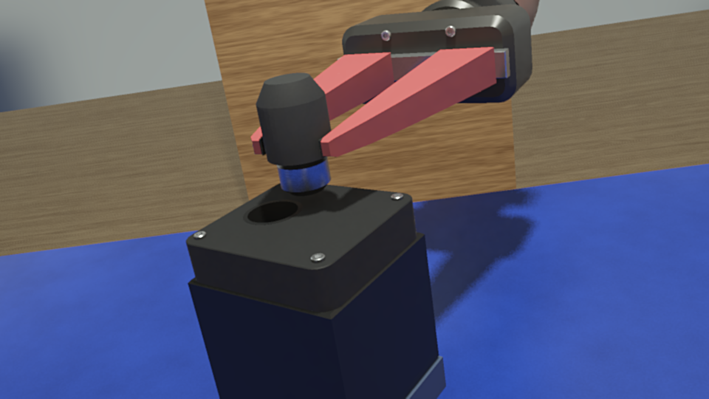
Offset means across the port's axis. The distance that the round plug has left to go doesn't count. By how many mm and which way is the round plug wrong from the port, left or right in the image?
14 mm right
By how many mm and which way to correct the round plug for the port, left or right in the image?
14 mm left
